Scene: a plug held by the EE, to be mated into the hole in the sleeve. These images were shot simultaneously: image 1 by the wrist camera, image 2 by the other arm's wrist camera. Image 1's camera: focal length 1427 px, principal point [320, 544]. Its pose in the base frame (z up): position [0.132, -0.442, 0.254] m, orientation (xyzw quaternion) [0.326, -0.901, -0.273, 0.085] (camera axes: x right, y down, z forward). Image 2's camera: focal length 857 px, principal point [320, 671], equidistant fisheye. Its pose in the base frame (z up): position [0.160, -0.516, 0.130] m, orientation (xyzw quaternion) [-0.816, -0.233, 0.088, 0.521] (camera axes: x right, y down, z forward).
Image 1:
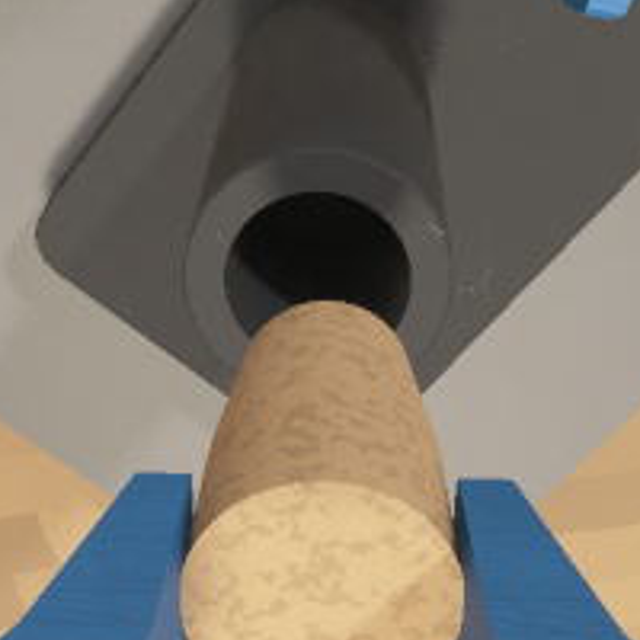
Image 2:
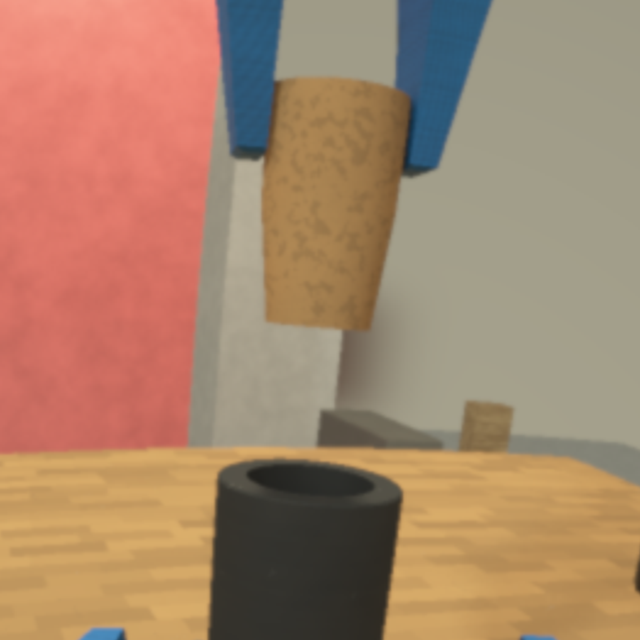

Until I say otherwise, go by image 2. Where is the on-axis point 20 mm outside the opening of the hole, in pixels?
[322, 364]

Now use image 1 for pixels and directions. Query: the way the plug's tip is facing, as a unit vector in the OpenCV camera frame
[0.01, -0.55, 0.83]

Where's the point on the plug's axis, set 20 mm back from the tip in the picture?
[324, 479]

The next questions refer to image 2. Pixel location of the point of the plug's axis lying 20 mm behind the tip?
[328, 205]

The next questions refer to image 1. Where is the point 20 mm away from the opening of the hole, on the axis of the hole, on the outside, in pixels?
[312, 356]

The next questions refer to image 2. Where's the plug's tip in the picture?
[318, 325]

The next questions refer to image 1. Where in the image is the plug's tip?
[326, 378]

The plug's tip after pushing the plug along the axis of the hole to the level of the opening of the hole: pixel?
[330, 277]

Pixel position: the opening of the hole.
[317, 282]

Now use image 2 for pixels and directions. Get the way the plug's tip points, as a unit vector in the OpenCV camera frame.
[-0.09, 0.90, 0.44]

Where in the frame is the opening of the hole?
[310, 479]

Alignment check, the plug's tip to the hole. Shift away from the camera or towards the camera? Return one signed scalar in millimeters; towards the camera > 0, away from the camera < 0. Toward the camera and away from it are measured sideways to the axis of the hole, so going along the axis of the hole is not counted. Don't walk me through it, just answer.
-1.0

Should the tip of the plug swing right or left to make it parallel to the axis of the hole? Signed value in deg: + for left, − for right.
1

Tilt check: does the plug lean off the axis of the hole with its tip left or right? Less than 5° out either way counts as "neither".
neither

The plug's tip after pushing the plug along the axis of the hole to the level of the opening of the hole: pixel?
[302, 479]
